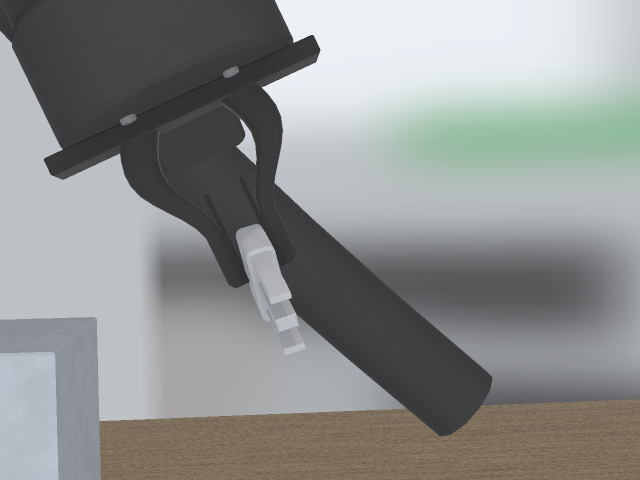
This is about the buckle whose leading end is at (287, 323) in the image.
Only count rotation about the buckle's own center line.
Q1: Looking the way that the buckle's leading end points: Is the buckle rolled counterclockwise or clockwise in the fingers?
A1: Counterclockwise
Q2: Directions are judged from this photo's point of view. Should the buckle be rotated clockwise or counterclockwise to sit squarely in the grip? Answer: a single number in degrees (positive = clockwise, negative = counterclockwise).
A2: -9
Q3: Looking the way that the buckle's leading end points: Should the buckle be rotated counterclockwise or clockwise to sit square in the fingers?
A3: Clockwise
